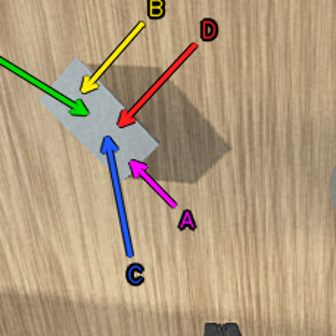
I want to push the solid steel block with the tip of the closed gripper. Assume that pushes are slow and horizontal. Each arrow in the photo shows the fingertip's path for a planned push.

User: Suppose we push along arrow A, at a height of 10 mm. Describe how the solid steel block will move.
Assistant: It slides along with almost no turn.
